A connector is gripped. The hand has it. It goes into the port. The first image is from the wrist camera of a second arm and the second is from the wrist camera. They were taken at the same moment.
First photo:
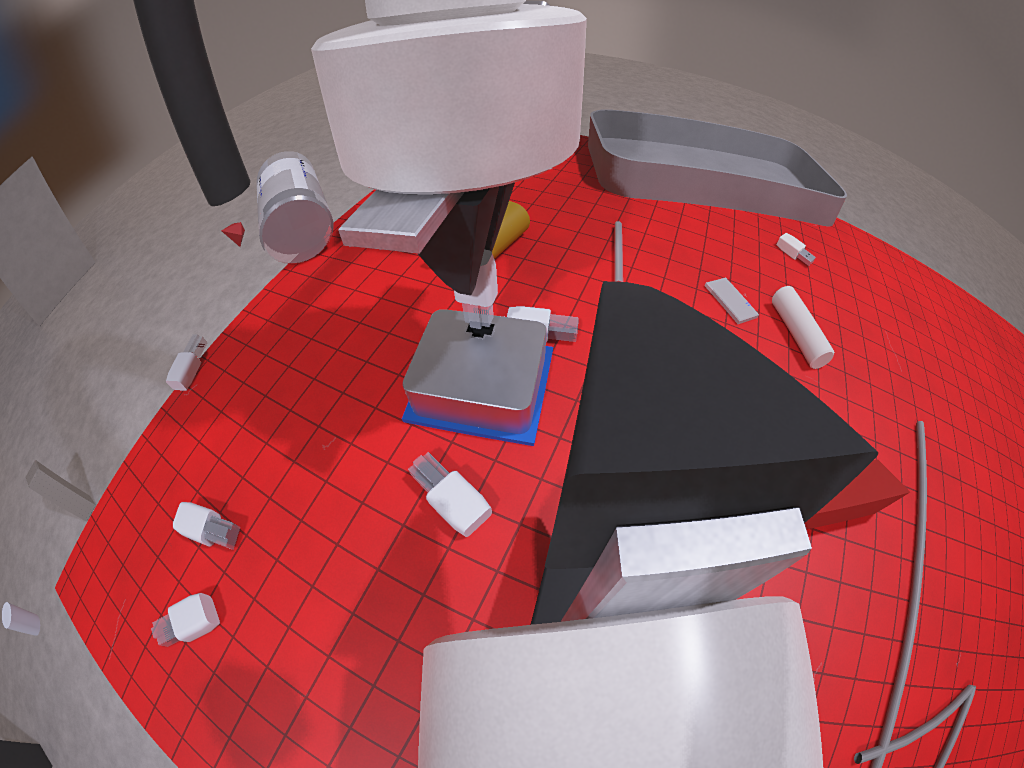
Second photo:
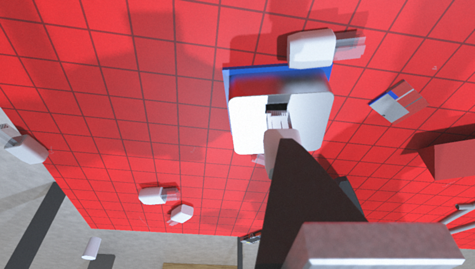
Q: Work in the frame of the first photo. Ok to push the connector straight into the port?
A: Not yet. Roll the connector 4° counterclockwise, as seen from its back end. Then guide it straight in.

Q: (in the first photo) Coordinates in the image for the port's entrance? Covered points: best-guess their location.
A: (480, 328)

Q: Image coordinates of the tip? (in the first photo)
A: (479, 319)

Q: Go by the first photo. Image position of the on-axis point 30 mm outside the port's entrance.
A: (474, 279)

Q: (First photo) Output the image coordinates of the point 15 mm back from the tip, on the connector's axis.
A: (476, 296)

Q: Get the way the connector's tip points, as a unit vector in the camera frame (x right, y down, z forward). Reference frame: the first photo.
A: [0.02, 0.57, 0.82]

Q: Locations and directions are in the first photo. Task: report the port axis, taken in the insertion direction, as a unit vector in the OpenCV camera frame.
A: [0.02, 0.57, 0.82]

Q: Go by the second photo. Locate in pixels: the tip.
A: (277, 115)

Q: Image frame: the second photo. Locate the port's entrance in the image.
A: (276, 108)

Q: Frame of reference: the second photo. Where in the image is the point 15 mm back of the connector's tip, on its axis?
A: (280, 136)

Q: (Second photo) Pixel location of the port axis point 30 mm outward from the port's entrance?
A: (282, 151)

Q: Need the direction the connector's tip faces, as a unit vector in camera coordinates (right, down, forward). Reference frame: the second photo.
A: [0.00, -0.74, 0.67]

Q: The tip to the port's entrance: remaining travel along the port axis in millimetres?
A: 5.4 mm

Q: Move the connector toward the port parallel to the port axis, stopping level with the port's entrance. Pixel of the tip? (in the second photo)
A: (276, 108)

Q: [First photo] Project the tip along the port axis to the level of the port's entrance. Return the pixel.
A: (480, 327)
